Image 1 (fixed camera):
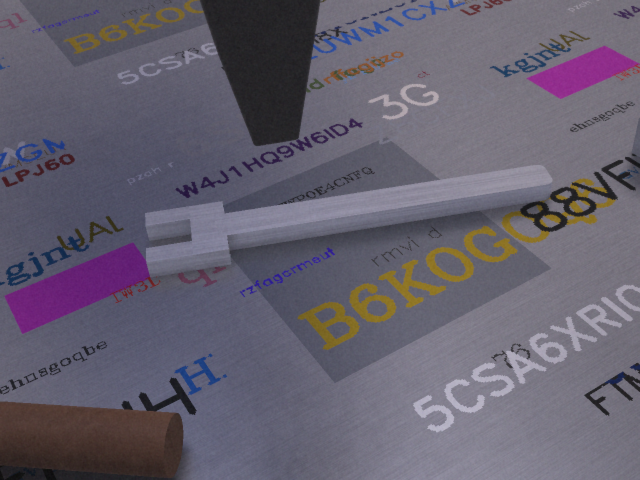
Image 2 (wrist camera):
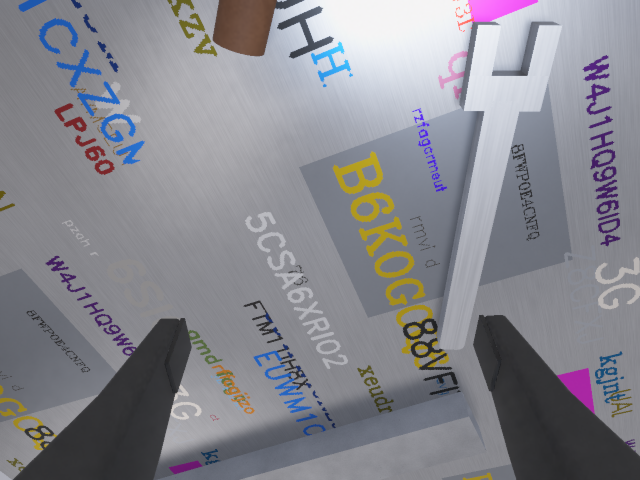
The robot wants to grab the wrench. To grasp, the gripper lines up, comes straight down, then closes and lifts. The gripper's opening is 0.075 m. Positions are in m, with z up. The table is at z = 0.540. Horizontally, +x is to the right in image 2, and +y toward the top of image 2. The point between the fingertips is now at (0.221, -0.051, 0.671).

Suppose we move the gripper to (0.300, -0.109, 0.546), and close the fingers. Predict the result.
It's held firmly, and lifts cleanly.

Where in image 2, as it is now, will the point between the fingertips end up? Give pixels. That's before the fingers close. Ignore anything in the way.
(473, 246)

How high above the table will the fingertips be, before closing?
0.006 m

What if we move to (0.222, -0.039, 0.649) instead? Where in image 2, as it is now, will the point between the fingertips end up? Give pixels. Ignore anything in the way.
(336, 242)

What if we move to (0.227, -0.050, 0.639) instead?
(350, 256)
